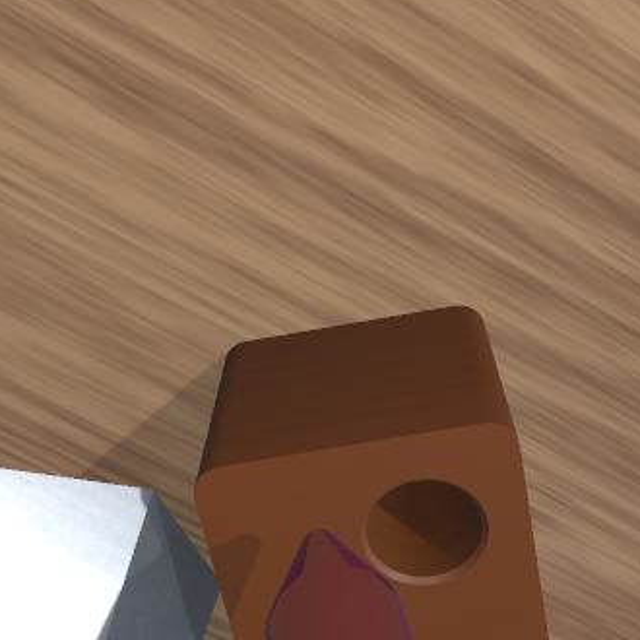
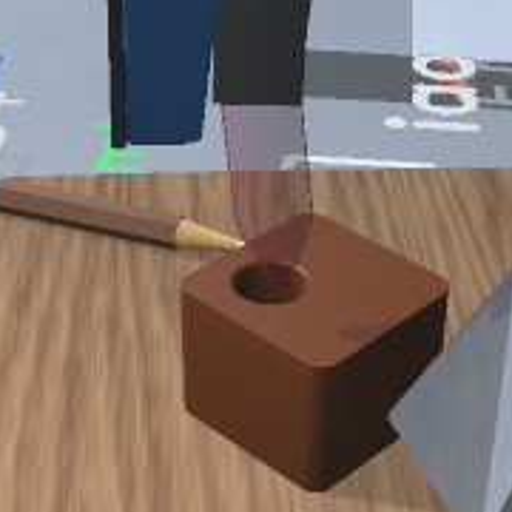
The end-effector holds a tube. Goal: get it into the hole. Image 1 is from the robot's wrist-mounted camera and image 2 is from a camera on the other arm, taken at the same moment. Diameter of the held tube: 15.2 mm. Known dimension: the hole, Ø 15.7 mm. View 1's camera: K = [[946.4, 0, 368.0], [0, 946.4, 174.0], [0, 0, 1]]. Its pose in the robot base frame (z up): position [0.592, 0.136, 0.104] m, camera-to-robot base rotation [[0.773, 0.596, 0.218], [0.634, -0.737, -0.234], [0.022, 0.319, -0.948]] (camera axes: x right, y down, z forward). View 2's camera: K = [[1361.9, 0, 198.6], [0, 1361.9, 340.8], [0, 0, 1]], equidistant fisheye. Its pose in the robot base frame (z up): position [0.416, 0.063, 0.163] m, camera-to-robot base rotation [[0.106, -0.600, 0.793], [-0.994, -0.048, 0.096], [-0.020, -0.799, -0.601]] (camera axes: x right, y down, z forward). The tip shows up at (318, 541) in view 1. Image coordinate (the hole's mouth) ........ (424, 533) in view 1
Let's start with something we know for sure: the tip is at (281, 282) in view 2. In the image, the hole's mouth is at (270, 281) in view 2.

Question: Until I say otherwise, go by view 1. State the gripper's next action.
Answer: Swing the tube's back end 9° to the left, pivoting on its tip. Shift the tube 13.6 mm to the right and 8.0 mm away from the viewer. Then slide it straight in.
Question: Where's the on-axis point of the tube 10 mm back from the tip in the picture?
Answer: (330, 601)
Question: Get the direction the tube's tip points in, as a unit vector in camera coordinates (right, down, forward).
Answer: [-0.18, -0.29, 0.94]
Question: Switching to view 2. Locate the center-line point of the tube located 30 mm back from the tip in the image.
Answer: (265, 142)
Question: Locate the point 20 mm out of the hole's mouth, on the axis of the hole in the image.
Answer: (271, 200)
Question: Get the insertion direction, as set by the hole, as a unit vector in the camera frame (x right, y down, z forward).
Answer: [0.02, 0.80, 0.60]
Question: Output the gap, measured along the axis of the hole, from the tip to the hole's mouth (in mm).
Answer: 10.5 mm
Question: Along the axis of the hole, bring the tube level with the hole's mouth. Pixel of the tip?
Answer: (280, 325)
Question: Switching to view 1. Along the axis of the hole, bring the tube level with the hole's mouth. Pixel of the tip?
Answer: (320, 487)
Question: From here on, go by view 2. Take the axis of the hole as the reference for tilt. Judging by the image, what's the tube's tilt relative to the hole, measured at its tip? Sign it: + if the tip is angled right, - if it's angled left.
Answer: 6°
